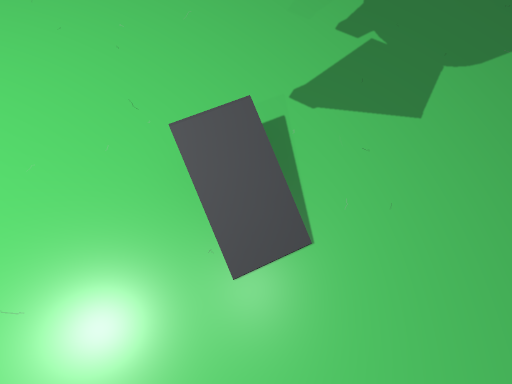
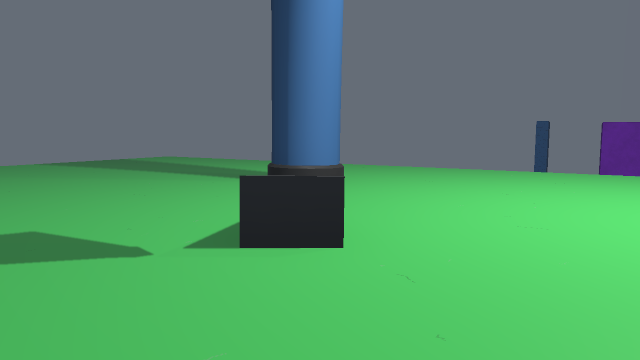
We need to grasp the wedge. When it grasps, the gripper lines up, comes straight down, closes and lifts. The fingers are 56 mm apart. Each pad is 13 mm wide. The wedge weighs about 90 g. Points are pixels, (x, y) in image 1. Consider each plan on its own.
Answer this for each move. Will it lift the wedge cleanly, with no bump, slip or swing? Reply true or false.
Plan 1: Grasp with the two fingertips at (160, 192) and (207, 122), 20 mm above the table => false
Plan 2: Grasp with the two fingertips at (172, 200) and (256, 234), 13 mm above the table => false
